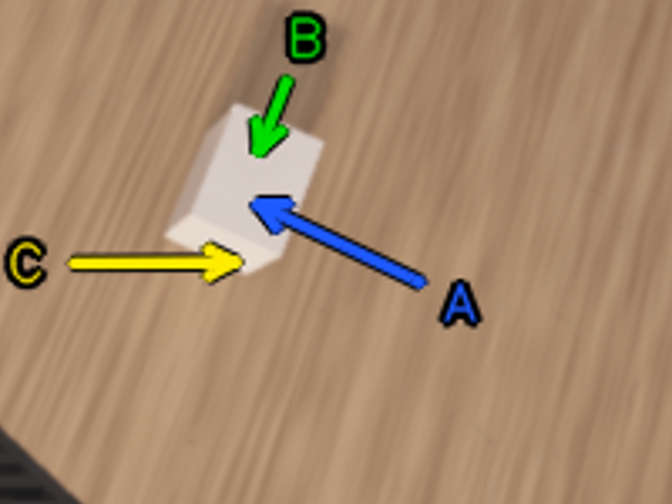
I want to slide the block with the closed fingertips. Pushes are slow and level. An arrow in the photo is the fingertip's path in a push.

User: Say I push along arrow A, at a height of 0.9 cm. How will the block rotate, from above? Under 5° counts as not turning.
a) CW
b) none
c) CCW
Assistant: b

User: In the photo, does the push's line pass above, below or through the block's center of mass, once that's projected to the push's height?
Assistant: Through it

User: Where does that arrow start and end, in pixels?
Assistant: From (420, 282) to (258, 204)
